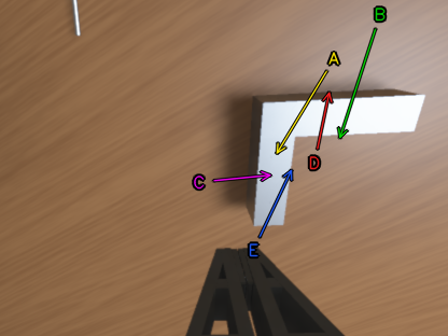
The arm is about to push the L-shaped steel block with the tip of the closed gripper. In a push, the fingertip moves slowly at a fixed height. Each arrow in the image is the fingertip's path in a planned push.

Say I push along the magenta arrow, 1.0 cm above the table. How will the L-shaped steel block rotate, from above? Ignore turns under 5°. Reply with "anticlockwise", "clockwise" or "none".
anticlockwise

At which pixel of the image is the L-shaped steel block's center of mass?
(302, 140)

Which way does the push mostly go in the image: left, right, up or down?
right
